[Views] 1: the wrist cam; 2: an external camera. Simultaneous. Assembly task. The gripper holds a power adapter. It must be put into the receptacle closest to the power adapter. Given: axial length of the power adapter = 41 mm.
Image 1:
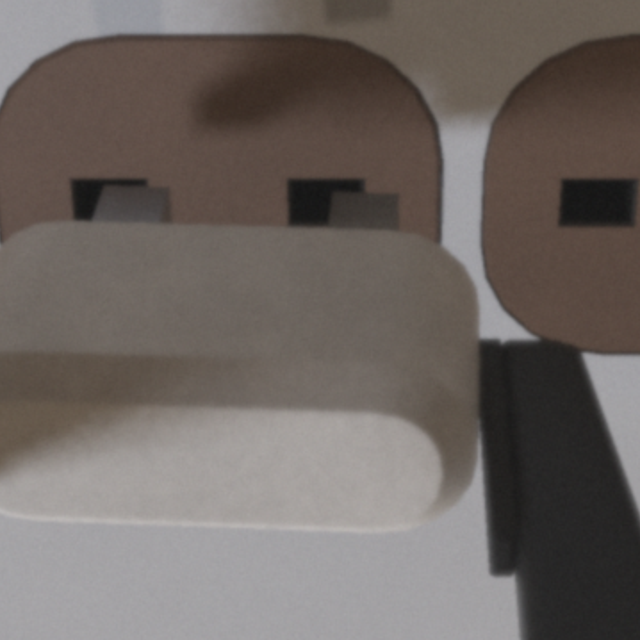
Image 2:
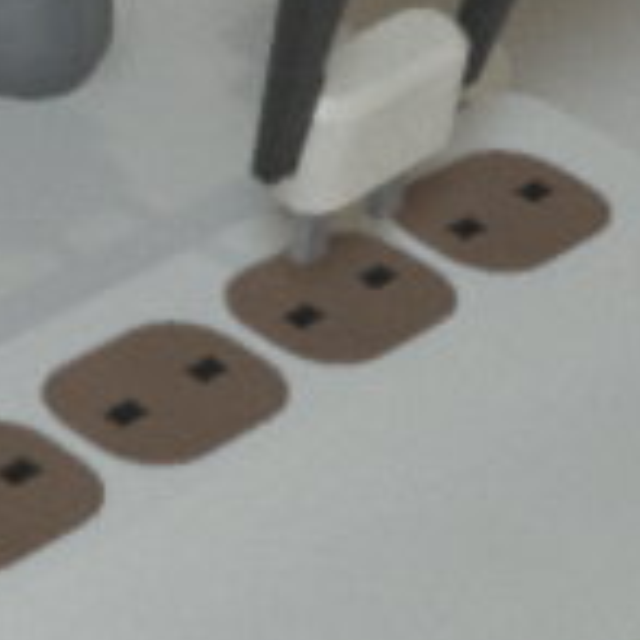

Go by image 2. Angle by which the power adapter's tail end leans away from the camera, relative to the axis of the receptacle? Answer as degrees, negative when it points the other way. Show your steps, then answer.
If it were straight, the power adapter would be seen about 58° from end-on
It's seen about 54° from end-on
Its tail end leans 58 - 54 = 4° nearer to the camera, so its leading end points further from the camera
Answer: -4

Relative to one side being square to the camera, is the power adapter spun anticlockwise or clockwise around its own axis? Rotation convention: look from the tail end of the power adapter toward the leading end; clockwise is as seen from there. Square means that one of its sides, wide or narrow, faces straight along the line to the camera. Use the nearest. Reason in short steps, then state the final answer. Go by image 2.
Across its leading end, its midline runs from [336, 229] to [351, 239]
Square to the camera, that would run from [334, 232] to [354, 236]
So it's rolled about 36° clockwise
Answer: Clockwise

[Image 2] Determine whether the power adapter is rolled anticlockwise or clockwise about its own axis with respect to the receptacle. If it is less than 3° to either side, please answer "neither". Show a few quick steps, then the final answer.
Across its leading end, its midline runs from [336, 229] to [351, 239]
Matched to the receptacle, that would run from [336, 229] to [351, 239]
So it's rolled about 0°
Answer: neither

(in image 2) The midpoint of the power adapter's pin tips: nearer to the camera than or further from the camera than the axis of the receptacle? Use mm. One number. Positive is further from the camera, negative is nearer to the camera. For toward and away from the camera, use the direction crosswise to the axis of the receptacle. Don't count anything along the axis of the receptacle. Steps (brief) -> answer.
Image 2: leading end at [344, 234], receptacle at [341, 296]
Image 1: leading end at [252, 204], receptacle at [218, 203]
Let g be the gap along the axis, d the offset away from image 2's camera, and s the offset to the right in image 2
s ≈ -1.5 mm
In image 2 it looks 11.5 mm out along the axis: 0.84 g + 0.55 d = 11.5
In image 1 it looks -0.3 mm out along the axis: 0.47 g - 0.63 d + 0.62 s = -0.3
Solving: g = 9.6 mm, d = 6.2 mm
Answer: 6.2

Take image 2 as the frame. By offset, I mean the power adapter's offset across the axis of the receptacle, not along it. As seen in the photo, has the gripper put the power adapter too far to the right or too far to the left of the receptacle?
It has put it too far to the left.

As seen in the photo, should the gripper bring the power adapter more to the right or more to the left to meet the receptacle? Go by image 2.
It should bring it more to the right.

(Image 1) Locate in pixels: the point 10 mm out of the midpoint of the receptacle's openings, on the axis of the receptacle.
[211, 250]

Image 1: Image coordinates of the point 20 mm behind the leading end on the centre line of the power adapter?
[228, 320]

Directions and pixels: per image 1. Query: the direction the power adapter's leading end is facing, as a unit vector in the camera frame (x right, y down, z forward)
[0.06, -0.56, 0.82]

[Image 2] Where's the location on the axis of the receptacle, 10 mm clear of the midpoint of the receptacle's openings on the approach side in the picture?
[349, 251]

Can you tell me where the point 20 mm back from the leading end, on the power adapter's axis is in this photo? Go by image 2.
[359, 147]

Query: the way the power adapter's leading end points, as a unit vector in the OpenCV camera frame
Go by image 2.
[-0.08, 0.62, 0.78]

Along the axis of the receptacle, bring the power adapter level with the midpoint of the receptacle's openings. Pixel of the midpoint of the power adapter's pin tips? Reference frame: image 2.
[336, 277]

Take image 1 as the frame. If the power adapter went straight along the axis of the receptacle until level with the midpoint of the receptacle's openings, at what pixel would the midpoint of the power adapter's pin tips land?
[257, 160]

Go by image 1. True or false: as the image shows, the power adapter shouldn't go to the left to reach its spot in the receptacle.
False

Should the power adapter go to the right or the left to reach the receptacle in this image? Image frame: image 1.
The left
